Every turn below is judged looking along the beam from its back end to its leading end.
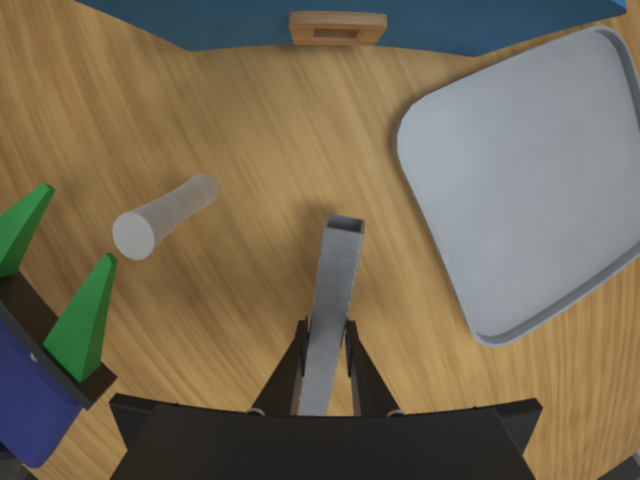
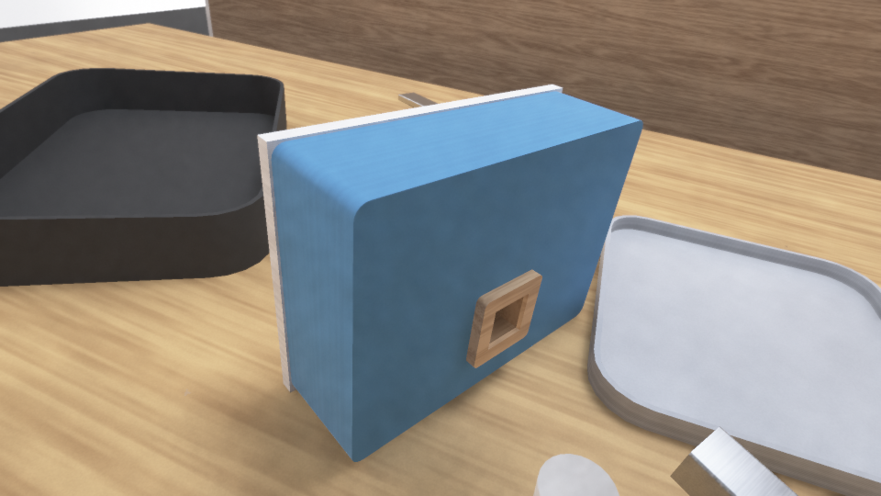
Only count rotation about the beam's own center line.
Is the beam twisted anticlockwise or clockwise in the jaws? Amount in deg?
Anticlockwise, 6.9 degrees
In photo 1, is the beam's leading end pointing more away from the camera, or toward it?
Toward
